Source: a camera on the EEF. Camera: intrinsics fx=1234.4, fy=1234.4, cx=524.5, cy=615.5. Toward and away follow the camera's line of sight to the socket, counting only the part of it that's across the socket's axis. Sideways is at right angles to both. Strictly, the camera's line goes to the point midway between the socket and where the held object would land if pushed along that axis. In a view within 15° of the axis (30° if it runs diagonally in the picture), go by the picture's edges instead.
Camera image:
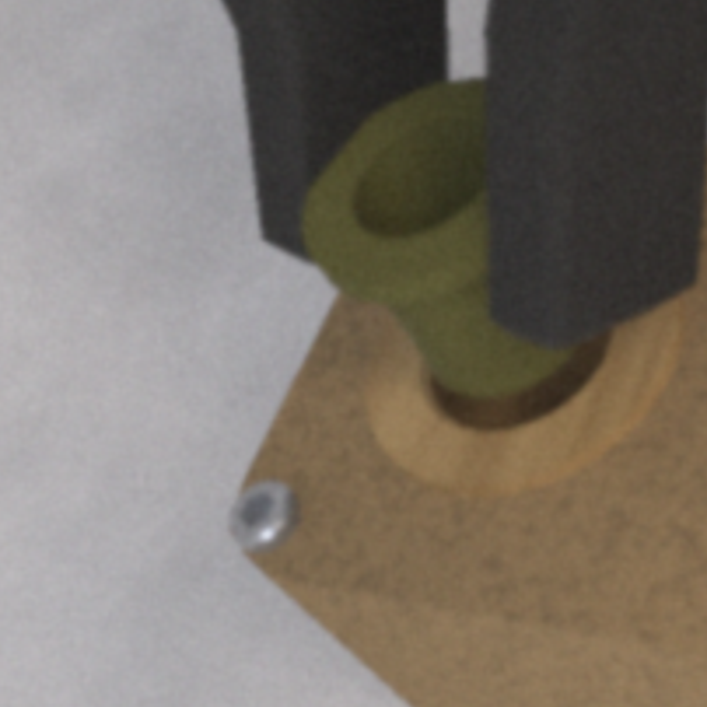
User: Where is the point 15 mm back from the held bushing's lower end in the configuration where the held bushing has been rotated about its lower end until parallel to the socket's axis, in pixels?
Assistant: [434, 197]
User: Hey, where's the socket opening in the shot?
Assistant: [515, 345]
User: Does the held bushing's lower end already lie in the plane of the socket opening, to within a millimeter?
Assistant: no
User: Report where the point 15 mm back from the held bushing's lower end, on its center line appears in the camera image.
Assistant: [434, 198]
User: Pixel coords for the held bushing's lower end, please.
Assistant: [508, 324]
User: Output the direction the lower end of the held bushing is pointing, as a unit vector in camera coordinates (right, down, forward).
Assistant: [0.37, 0.46, 0.81]
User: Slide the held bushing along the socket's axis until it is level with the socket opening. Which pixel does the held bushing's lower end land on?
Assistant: [520, 345]
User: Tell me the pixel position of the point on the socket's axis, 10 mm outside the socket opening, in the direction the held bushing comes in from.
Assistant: [469, 267]
